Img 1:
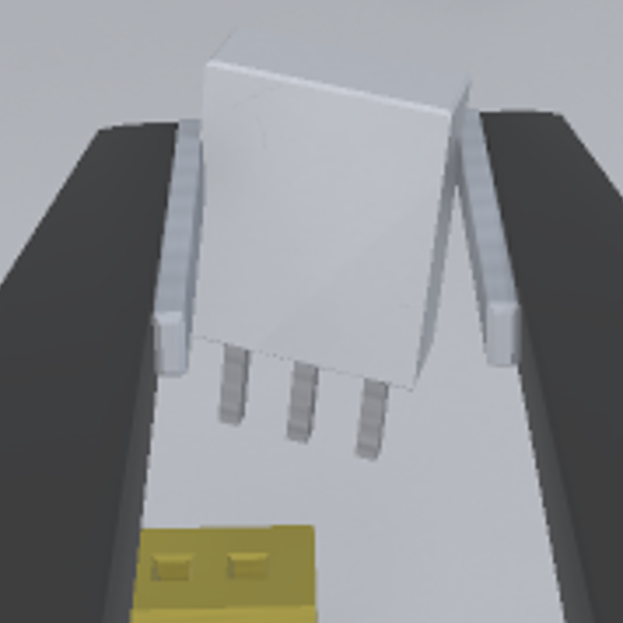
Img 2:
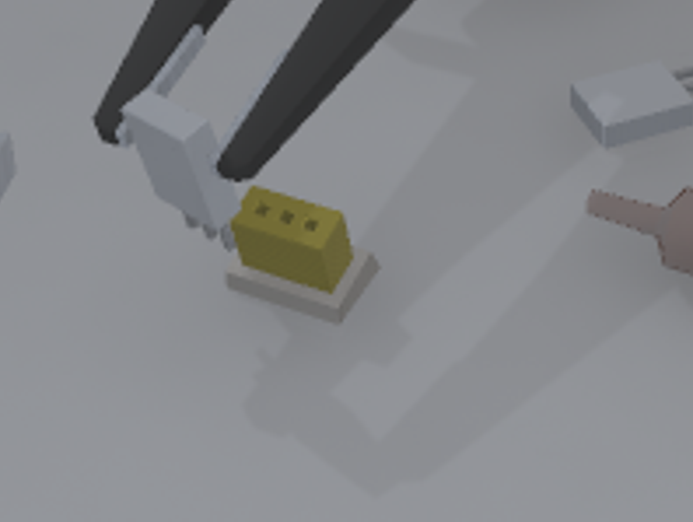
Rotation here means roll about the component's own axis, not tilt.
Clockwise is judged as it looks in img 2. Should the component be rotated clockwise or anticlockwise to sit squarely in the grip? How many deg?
Anticlockwise, 16 deg
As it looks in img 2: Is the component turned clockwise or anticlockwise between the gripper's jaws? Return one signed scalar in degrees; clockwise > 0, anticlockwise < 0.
16
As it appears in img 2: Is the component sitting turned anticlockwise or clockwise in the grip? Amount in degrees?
Clockwise, 16 deg
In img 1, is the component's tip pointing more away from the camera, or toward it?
Away
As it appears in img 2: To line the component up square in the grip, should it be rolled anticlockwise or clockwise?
Anticlockwise
